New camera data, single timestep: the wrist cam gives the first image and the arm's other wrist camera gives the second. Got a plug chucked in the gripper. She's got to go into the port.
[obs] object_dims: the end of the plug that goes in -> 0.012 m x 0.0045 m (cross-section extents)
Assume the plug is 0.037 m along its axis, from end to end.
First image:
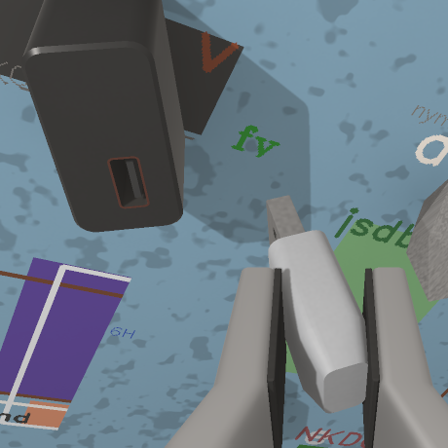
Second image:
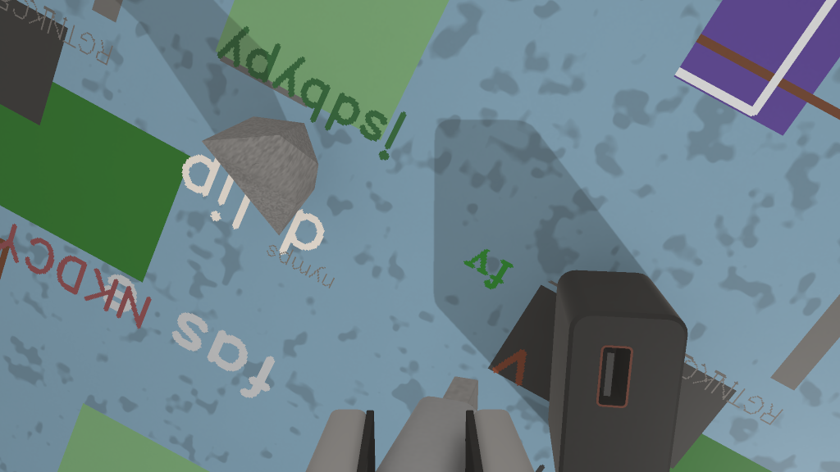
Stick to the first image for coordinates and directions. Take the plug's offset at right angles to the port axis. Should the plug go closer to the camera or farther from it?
Farther
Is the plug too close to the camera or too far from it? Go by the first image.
Too close
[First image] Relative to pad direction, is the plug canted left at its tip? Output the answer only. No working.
Yes
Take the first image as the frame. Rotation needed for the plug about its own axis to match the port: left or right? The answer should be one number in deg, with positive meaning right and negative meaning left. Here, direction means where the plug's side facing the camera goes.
0
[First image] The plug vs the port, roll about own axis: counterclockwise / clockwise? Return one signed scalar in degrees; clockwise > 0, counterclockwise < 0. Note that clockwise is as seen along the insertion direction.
0
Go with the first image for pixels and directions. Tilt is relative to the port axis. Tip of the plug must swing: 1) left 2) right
2
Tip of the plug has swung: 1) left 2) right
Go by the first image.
1
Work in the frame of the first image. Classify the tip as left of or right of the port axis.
Right
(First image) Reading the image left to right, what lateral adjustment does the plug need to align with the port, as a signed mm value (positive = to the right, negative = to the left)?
-28.6 mm
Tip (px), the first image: (279, 219)
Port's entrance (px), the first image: (129, 183)
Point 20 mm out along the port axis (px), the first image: (120, 258)
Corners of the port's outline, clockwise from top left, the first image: (109, 160), (136, 157), (147, 204), (122, 207)
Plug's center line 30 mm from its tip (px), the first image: (330, 350)
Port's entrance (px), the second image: (614, 376)
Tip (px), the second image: (465, 407)
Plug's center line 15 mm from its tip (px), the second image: (442, 456)
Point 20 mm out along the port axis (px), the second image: (637, 436)
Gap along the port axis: 14.6 mm
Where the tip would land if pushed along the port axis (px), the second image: (470, 368)
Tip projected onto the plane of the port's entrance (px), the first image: (272, 169)
